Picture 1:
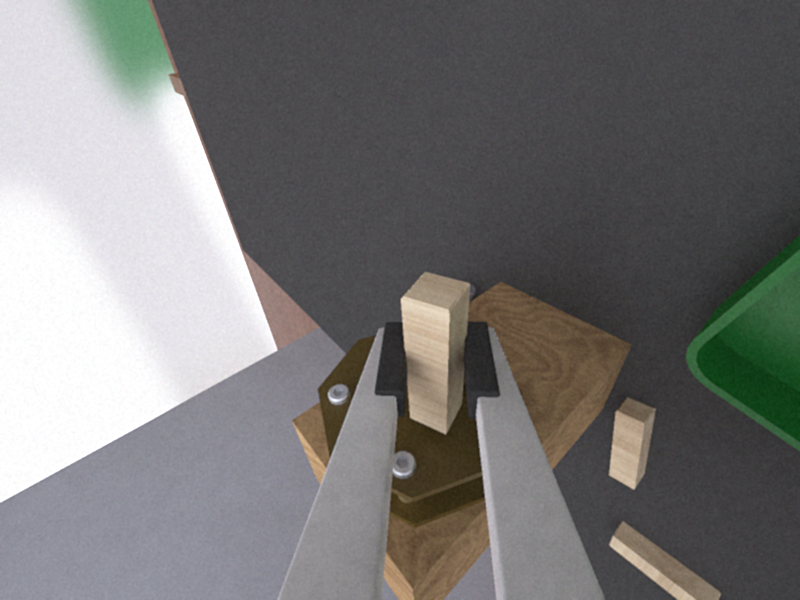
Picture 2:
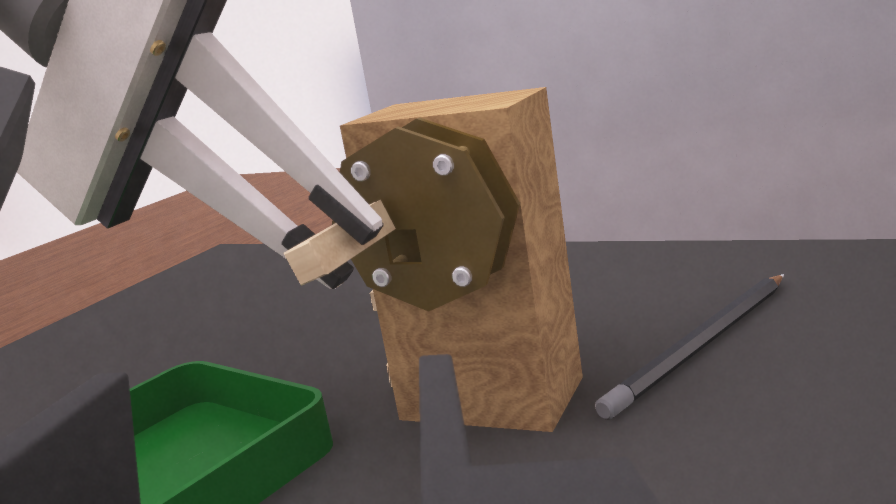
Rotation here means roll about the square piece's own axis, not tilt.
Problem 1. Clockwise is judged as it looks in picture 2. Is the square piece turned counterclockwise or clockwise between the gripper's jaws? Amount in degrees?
clockwise, 26°

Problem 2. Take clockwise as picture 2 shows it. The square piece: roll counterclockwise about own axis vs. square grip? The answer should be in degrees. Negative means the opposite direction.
-26

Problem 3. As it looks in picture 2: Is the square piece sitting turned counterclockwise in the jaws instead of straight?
no
